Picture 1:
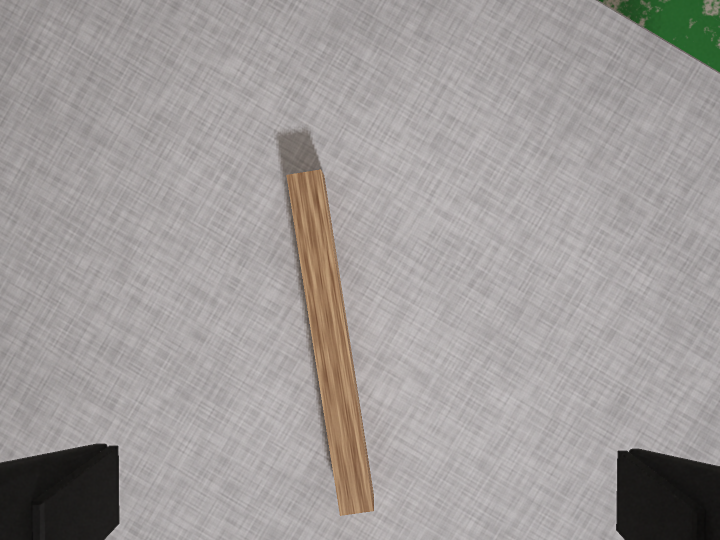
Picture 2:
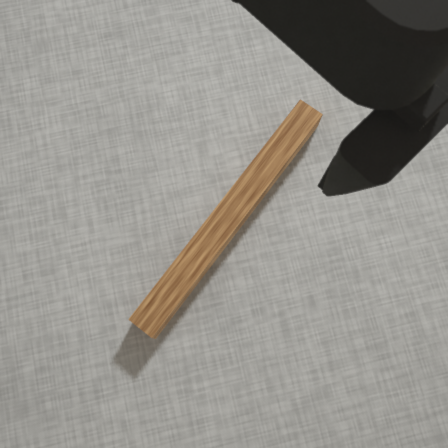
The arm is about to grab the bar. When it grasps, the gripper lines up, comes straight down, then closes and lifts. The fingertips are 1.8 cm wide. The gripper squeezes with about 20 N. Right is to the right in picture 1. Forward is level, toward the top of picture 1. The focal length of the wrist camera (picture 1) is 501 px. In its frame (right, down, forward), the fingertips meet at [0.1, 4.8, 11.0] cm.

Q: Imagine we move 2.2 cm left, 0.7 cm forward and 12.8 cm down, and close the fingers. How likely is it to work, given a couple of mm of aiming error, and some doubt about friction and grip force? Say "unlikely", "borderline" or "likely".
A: borderline

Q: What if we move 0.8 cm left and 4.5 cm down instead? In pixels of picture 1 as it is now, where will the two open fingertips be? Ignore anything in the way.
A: [167, 419] and [519, 422]

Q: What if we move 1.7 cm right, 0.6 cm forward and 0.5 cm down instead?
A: [203, 450] and [679, 455]
